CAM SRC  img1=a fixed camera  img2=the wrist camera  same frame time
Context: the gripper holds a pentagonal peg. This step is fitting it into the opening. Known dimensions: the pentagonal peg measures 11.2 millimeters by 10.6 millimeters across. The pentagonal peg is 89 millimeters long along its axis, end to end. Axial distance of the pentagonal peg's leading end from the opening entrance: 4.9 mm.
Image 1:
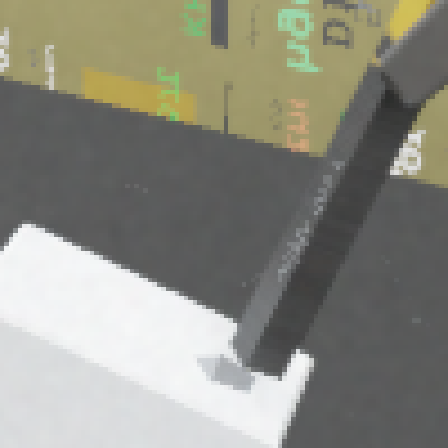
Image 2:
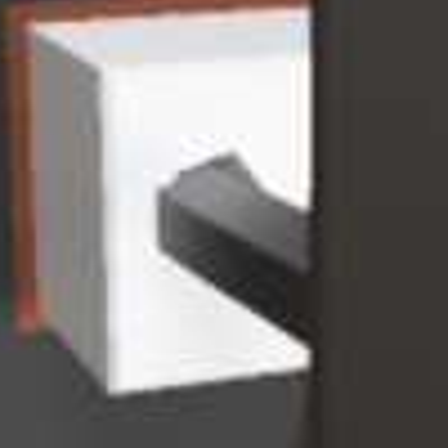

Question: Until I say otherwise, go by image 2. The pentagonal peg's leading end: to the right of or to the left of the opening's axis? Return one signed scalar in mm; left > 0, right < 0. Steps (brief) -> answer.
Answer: Tip at x=196, y=215, opening at x=218, y=200
Gap along the axis ≈ 4.9 mm
Pushed straight in, it lands at x=183, y=205
Its miss has a component of 35.7 px left
Scale that way ≈ 8.51 px/mm
Offset = 35.7 / 8.51 = 4.2 mm
So: 4.2
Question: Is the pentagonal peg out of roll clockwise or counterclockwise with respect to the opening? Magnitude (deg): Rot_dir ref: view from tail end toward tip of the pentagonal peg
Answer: 0 degrees
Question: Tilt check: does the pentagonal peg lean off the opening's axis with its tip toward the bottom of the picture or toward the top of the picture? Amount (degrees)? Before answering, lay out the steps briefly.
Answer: Tip at x=196, y=215
30 mm back along its center line: x=287, y=266
If it were straight, that would be at x=293, y=286
The difference has a component of 20.5 px toward the top of the picture
At about 10.03 px/mm, that's 20.5 / 10.03 = 2.0 mm
Its tail end leans asin(2.0 / 30) = 4° that way, so its tip points toward the bottom of the picture
So: Down, 4 degrees
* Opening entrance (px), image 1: x=226, y=372
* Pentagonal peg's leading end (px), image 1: x=260, y=359
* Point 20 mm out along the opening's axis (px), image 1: x=273, y=274
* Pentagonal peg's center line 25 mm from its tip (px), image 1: x=321, y=239
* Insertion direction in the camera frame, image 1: [-0.43, 0.82, 0.38]
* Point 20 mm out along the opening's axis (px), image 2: x=280, y=242
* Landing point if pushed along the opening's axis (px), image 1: x=249, y=382
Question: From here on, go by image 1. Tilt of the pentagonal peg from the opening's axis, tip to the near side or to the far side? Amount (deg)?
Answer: Far side, 4 degrees
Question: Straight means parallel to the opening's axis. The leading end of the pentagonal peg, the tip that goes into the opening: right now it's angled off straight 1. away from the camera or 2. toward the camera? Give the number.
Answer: 1
